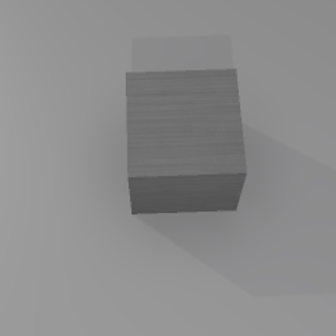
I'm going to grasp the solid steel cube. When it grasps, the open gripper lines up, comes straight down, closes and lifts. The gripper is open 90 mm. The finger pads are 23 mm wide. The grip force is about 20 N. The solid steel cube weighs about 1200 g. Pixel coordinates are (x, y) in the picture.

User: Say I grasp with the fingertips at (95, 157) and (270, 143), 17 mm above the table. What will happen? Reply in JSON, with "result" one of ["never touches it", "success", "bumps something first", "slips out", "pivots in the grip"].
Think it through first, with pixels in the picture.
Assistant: Way in: clear.
The fingers overlap it by 37 mm from their tips.
Width at the pads: 54 mm
Once gripped, the pads press on it head-on.
Weight: about 1200 g
Center of mass: (182, 143), 1 mm horizontally from the middle of where it's gripped
The pads can hold that.
Answer: {"result": "success"}
